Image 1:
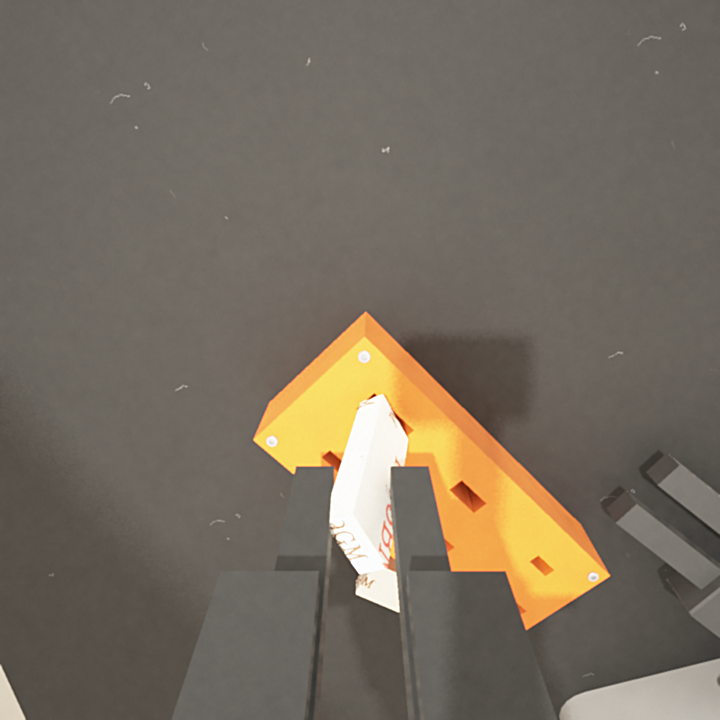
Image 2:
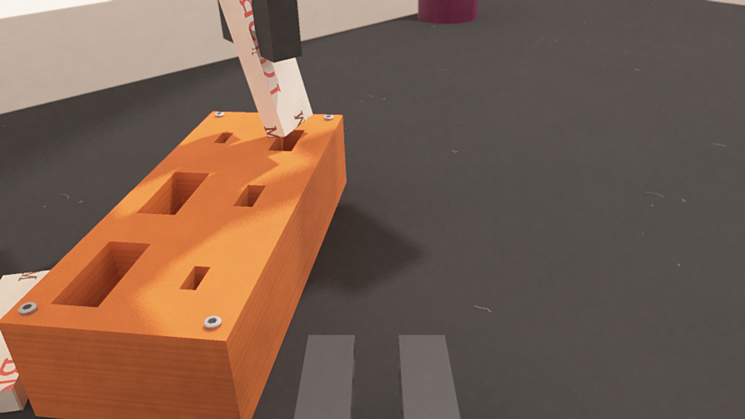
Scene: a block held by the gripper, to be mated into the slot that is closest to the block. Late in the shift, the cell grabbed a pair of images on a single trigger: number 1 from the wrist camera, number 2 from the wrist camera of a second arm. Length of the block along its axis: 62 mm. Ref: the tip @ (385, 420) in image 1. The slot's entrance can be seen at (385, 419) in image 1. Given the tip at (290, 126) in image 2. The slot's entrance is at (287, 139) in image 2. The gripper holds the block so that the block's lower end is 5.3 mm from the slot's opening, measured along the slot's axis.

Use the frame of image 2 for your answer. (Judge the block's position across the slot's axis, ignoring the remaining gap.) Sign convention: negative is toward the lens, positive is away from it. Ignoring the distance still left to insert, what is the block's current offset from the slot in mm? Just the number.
1.5
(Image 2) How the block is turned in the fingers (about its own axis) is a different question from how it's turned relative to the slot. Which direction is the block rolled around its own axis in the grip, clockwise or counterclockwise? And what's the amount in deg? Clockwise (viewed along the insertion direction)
28 degrees counterclockwise
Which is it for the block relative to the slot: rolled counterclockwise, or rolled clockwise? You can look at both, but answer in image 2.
clockwise
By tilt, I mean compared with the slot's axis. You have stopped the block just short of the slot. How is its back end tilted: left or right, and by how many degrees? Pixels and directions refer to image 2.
Left, 12°
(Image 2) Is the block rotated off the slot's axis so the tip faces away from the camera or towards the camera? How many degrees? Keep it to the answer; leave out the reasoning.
4 degrees towards
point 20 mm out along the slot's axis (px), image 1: (386, 445)
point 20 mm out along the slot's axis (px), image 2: (282, 95)
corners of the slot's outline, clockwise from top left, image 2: (282, 129), (304, 129), (291, 151), (267, 150)
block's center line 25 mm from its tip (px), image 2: (272, 70)
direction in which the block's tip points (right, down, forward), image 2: [0.24, 0.86, 0.45]
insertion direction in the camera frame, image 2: [0.03, 0.87, 0.49]
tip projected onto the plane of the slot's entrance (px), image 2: (291, 138)
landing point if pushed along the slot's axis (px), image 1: (384, 413)
